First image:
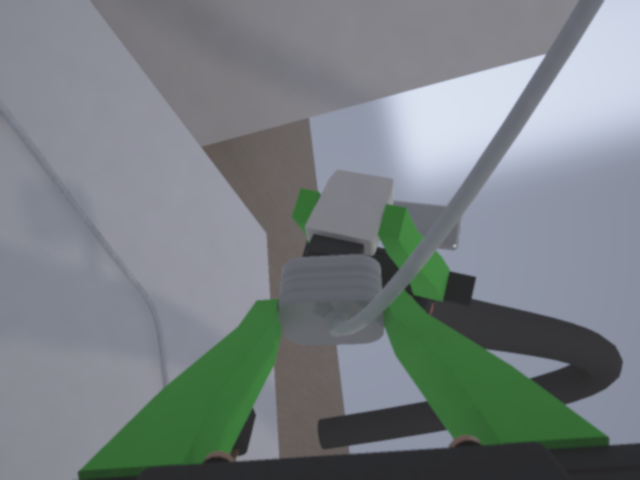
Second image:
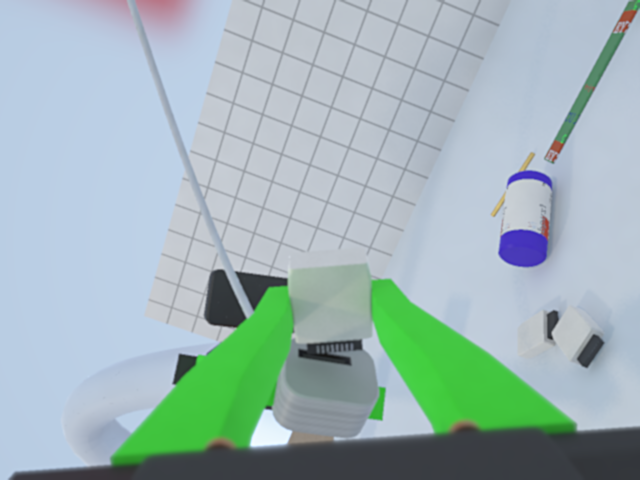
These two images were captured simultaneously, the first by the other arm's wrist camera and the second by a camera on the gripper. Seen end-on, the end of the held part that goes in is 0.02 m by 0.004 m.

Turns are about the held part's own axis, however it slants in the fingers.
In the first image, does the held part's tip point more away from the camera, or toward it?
toward

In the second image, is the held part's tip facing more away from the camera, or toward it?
away
